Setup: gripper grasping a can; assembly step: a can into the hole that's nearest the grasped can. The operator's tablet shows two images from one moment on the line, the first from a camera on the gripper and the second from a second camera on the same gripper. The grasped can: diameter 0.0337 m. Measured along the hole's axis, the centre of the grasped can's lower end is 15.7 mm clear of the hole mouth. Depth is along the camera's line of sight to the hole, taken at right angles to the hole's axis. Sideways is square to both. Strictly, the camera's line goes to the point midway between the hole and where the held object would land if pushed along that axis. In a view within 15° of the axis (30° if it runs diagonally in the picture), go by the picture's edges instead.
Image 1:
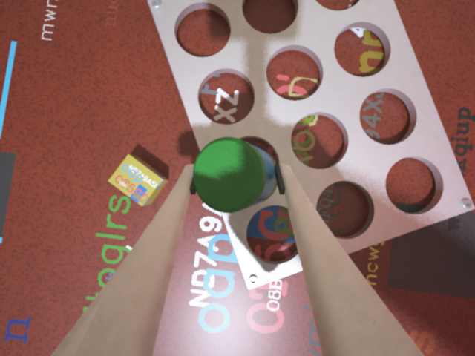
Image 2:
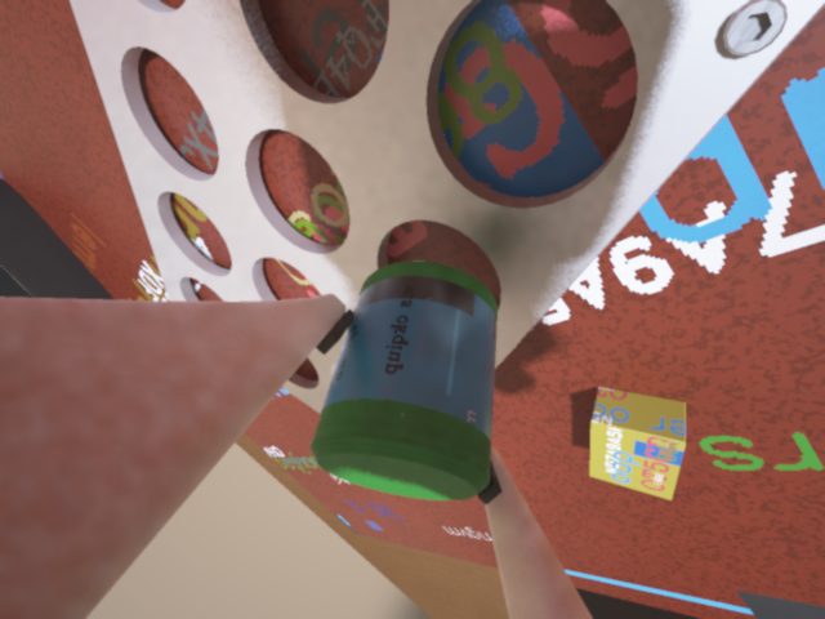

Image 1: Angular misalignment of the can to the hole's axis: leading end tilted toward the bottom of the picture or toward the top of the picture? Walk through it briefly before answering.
Leading end at [252, 176]
30 mm back along its center line: [233, 175]
If it were straight, that would be at [256, 173]
The difference has a component of 1.7 px toward the bottom of the picture
At about 2.09 px/mm, that's 1.7 / 2.09 = 0.8 mm
Its rear end leans asin(0.8 / 30) = 2° that way, so its leading end points toward the top of the picture
So: Up
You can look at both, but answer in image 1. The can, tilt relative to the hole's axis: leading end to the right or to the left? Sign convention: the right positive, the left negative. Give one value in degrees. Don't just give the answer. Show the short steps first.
Leading end at [252, 176]
30 mm back along its center line: [233, 175]
If it were straight, that would be at [256, 173]
The difference has a component of 22.4 px to the left
At about 2.09 px/mm, that's 22.4 / 2.09 = 10.7 mm
Its rear end leans asin(10.7 / 30) = 21° that way, so its leading end points to the right
So: 21
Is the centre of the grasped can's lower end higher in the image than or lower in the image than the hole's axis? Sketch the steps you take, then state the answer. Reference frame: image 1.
Leading end at [252, 176], hole at [250, 164]
Gap along the axis ≈ 15.7 mm
Pushed straight in, it lands at [250, 177]
Its miss has a component of 12.6 px toward the bottom of the picture
Scale that way ≈ 1.46 px/mm
Offset = 12.6 / 1.46 = 8.6 mm
So: Lower
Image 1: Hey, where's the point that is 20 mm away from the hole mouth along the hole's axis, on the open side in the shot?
[252, 161]
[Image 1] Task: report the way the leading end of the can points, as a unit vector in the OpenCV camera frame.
[0.36, 0.01, 0.93]
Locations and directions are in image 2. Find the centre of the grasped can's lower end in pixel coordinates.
[428, 302]
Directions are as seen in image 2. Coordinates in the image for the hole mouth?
[435, 282]
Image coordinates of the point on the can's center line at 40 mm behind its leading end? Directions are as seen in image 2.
[397, 470]
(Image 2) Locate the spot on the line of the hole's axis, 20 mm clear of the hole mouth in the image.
[401, 325]
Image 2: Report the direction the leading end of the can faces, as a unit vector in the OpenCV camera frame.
[0.17, -0.80, 0.58]
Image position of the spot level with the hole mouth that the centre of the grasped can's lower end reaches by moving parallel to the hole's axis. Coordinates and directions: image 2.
[453, 269]
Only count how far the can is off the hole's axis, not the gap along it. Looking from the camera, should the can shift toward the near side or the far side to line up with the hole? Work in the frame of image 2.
Far side
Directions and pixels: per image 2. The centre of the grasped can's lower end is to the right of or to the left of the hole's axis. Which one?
Right
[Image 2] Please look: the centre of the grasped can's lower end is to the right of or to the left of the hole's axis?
Right
